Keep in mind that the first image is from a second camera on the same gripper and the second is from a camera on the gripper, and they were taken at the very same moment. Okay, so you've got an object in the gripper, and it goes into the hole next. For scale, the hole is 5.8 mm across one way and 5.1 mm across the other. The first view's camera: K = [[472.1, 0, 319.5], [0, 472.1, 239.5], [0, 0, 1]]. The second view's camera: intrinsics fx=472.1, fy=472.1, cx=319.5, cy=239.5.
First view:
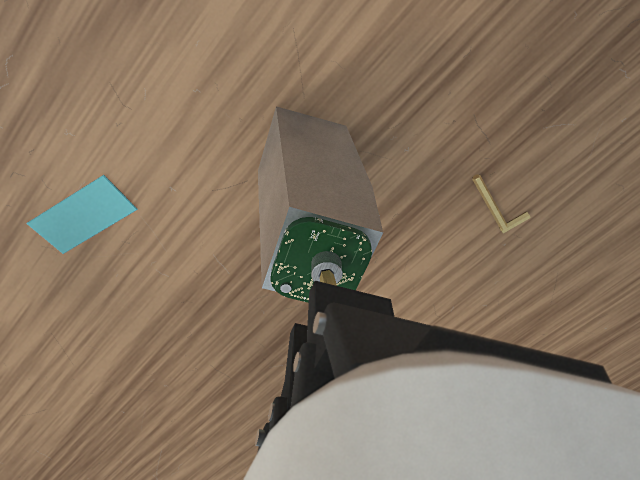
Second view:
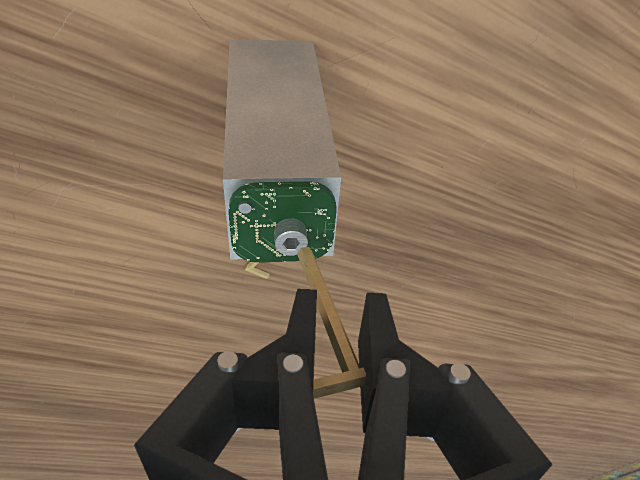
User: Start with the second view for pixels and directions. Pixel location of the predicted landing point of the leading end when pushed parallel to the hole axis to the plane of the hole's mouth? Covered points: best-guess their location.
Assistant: [302, 240]

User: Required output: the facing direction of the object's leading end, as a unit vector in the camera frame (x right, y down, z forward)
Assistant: [-0.29, -0.66, 0.69]

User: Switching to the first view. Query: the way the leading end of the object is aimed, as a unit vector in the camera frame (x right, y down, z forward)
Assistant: [-0.10, -0.41, 0.91]

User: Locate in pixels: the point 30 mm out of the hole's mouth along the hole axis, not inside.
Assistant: [329, 334]

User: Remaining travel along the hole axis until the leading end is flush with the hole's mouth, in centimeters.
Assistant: 0.6 cm

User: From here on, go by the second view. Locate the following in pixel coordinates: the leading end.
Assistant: [304, 251]

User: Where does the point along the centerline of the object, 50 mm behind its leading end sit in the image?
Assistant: [355, 380]

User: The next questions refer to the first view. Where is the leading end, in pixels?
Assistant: [326, 275]

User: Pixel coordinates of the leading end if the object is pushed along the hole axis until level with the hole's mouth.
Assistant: [326, 266]

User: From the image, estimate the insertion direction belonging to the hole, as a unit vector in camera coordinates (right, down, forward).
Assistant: [-0.02, -0.56, 0.83]

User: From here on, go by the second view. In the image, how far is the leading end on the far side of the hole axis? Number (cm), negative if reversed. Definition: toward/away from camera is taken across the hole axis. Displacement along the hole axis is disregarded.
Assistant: -0.1

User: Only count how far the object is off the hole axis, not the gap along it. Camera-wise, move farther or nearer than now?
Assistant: Farther

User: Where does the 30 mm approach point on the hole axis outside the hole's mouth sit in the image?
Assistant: [298, 311]

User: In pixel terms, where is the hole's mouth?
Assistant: [291, 244]

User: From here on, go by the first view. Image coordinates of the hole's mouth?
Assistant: [326, 275]

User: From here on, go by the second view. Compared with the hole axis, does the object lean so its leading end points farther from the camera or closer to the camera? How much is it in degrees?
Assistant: Closer, 3°

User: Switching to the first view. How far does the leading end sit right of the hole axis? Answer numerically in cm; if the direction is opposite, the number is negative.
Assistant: 0.0

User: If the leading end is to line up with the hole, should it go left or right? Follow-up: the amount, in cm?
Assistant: 0.0 cm
